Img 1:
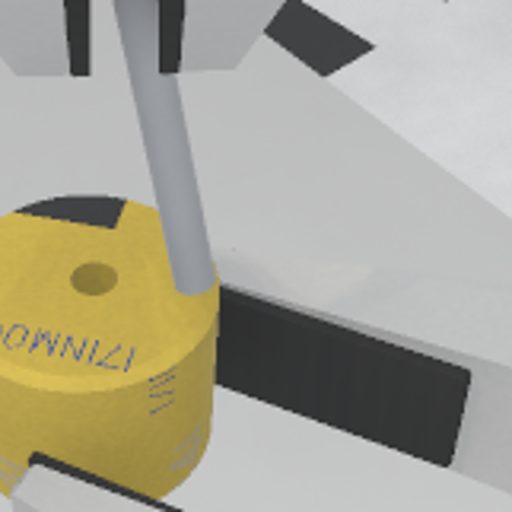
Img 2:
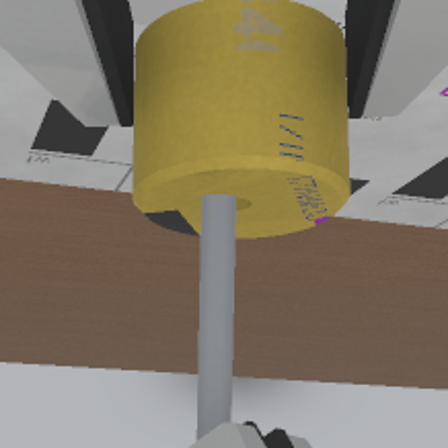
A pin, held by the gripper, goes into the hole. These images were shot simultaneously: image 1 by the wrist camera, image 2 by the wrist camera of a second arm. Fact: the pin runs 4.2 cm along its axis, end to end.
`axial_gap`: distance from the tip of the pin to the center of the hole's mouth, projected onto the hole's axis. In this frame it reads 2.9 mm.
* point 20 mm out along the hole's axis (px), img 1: [88, 116]
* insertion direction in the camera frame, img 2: [0.01, -0.98, 0.20]

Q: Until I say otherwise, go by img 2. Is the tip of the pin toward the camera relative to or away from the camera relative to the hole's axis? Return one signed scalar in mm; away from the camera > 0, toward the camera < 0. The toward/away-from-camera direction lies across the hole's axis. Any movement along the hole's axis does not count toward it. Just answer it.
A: -10.3

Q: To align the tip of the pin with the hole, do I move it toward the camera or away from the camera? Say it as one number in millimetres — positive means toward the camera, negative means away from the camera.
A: -10.3
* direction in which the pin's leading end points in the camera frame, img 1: [0.25, 0.70, 0.67]
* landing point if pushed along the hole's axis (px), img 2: [218, 173]
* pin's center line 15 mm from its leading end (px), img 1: [167, 148]
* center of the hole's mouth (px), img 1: [94, 278]
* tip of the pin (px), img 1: [195, 281]

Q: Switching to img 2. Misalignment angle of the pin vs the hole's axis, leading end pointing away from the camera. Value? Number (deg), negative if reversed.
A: -13

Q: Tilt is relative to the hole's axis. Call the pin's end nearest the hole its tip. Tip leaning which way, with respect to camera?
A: Toward the camera.

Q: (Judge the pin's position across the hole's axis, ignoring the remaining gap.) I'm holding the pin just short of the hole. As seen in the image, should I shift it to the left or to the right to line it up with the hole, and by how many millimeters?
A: To the right, 1.7 mm

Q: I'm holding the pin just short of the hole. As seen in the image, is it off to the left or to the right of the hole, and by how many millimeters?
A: To the left, 1.7 mm
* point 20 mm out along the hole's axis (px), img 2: [234, 359]

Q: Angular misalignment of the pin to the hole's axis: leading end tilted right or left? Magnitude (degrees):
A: right, 1°

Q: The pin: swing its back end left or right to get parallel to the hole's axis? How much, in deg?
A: right, 1°
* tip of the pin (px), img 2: [218, 196]
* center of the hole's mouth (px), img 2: [233, 204]
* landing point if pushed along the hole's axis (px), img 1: [194, 303]
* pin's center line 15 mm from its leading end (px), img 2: [216, 326]

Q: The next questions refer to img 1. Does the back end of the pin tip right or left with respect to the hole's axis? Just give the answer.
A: left

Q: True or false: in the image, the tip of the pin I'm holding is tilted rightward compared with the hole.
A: True
